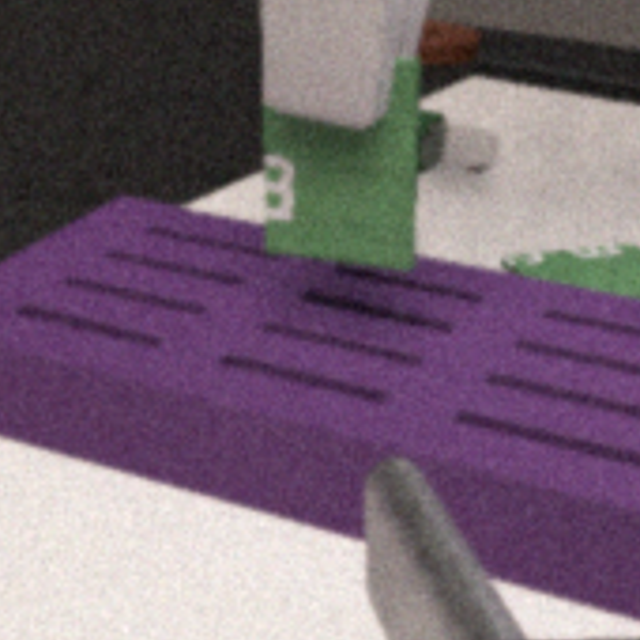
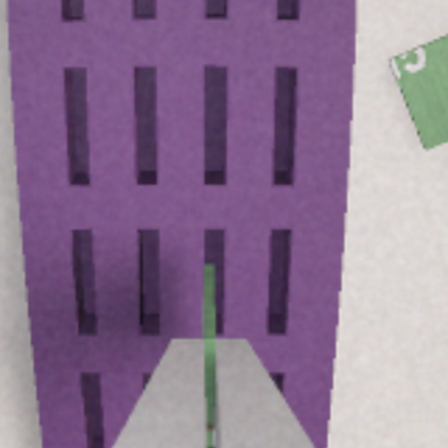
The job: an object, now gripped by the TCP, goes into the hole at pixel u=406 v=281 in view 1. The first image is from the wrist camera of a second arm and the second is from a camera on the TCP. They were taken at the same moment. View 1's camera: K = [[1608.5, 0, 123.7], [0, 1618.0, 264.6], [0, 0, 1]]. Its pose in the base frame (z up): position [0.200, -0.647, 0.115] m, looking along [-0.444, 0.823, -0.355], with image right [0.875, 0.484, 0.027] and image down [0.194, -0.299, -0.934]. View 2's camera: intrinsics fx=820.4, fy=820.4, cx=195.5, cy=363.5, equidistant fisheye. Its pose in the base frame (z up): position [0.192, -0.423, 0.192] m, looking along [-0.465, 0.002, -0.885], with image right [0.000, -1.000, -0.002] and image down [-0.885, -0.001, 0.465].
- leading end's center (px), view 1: (338, 260)
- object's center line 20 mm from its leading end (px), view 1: (339, 133)
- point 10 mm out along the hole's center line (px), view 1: (411, 226)
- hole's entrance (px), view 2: (84, 284)
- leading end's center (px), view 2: (208, 313)
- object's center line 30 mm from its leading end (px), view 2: (209, 389)
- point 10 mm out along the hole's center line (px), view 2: (78, 301)
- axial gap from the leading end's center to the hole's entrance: 12.7 mm
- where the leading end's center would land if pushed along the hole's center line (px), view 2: (207, 291)
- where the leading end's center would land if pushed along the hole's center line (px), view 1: (332, 335)
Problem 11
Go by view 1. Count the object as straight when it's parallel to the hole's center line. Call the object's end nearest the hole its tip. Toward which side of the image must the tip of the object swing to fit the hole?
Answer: Left
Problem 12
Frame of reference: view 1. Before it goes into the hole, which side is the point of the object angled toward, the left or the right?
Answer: It's angled toward the right.
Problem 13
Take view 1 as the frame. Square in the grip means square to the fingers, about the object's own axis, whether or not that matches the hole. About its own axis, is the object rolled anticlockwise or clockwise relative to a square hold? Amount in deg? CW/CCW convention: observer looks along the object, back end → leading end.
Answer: 0°
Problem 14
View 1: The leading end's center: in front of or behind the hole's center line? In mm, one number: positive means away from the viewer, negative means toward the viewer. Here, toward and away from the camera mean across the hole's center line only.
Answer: -26.6
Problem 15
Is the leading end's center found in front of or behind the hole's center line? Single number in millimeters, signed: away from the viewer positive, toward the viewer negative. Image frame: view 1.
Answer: -26.6
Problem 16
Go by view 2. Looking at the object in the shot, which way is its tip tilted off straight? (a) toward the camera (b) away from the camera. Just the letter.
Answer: a
